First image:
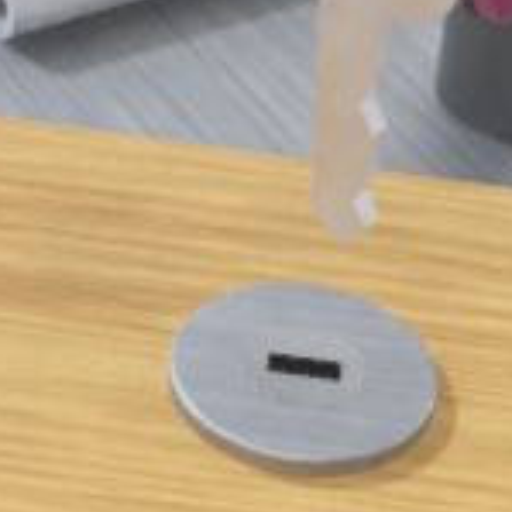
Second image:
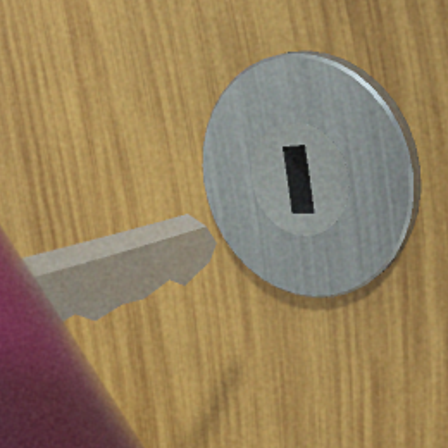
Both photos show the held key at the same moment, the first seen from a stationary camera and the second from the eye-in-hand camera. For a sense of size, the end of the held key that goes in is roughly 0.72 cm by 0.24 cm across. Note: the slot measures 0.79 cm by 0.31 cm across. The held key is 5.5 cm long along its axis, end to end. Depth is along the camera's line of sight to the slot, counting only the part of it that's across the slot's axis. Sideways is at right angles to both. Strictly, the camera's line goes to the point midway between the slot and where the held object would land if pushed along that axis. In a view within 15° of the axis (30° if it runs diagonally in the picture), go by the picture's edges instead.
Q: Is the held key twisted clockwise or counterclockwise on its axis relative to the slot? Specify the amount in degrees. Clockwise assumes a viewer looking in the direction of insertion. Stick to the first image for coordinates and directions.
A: clockwise, 30 deg
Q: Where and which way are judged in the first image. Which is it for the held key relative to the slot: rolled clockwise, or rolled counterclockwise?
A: clockwise
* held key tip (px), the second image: (204, 246)
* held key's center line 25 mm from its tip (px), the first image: (354, 36)
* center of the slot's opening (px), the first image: (304, 367)
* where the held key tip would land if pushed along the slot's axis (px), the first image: (325, 373)
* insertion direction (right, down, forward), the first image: [-0.11, 0.79, 0.60]
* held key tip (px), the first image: (346, 235)
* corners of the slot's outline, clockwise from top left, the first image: (269, 352), (342, 362), (340, 381), (266, 371)
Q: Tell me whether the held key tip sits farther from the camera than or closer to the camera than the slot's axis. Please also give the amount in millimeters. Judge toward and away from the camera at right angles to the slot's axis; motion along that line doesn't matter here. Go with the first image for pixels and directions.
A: closer, 1 mm
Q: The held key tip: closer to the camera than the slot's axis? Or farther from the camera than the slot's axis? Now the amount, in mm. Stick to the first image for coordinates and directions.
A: closer, 1 mm
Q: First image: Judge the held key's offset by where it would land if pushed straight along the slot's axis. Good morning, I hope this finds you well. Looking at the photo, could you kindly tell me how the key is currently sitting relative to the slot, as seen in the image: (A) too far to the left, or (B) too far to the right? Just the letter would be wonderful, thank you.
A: B
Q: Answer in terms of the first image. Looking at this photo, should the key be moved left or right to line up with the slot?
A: It should be moved left.
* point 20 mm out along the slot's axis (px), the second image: (197, 226)
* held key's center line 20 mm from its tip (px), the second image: (53, 294)
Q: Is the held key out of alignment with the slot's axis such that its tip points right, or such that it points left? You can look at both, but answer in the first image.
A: right
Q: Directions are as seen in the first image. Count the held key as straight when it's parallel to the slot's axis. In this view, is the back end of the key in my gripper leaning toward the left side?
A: Yes
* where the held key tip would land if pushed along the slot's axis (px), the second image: (297, 199)
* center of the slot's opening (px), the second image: (298, 179)
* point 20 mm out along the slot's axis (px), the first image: (325, 219)
